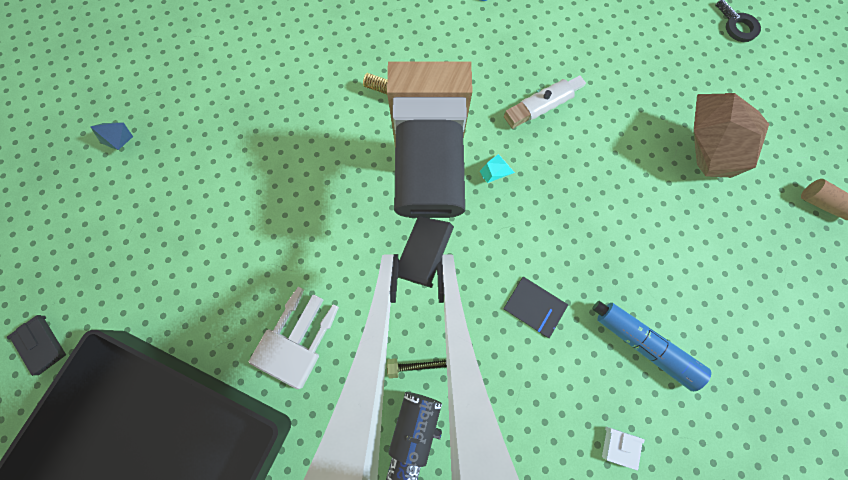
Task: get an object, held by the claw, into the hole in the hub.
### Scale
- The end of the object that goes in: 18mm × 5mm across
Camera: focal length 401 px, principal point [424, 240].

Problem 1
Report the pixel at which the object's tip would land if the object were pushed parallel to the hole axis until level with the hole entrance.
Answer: [435, 213]

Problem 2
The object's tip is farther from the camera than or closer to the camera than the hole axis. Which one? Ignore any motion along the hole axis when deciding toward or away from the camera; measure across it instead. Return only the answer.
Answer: Farther

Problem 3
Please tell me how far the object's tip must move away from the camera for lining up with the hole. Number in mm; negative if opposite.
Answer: -3.1

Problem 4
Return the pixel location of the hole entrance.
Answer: [431, 211]

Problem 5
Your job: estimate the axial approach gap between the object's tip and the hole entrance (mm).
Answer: 3.6 mm

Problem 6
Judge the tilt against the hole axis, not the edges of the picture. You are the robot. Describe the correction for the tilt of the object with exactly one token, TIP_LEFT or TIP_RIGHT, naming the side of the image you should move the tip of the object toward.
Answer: TIP_LEFT

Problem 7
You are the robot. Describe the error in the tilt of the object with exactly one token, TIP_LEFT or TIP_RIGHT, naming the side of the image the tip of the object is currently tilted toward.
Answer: TIP_RIGHT

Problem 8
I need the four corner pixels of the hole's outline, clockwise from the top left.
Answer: [410, 209], [452, 209], [451, 213], [410, 213]

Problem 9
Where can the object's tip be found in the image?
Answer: [435, 221]

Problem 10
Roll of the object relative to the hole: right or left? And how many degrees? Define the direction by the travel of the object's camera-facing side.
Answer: Left, 29°

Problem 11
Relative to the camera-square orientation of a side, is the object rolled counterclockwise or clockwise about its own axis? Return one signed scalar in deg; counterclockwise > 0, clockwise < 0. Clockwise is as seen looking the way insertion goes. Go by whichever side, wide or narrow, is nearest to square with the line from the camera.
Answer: 34

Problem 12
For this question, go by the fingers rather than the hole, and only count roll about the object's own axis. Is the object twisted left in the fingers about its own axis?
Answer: Yes

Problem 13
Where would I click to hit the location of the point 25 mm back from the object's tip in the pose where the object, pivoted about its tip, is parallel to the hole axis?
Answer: [436, 274]

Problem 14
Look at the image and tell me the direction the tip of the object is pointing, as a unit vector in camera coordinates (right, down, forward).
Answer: [0.37, -0.90, 0.24]

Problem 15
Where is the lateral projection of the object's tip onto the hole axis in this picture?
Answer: [431, 219]

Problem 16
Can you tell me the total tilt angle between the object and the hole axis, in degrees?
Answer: 22°
